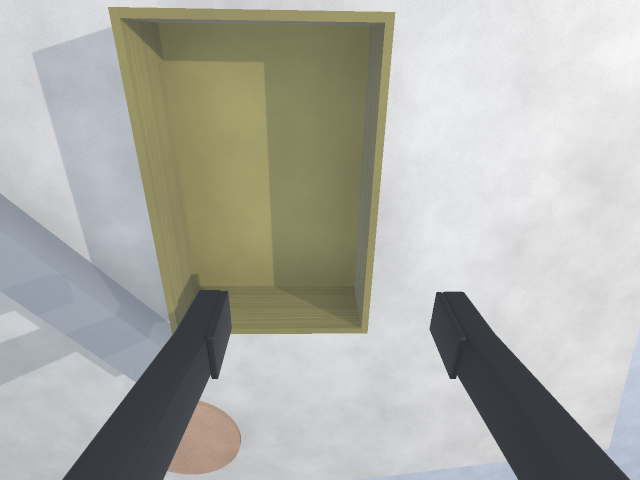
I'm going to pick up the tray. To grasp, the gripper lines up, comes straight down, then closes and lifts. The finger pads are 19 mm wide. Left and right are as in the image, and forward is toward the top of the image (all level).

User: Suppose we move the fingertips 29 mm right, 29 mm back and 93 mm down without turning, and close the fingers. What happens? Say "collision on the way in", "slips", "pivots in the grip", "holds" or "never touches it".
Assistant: holds

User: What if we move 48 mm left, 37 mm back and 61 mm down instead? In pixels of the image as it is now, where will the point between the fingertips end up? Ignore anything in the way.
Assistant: (244, 300)

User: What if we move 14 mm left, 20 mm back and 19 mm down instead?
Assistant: (300, 319)

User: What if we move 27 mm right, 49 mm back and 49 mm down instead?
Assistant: (373, 326)

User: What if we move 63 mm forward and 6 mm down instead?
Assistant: (333, 151)

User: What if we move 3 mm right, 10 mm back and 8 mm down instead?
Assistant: (338, 316)

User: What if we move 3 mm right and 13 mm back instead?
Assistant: (339, 335)

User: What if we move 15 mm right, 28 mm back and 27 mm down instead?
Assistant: (358, 322)
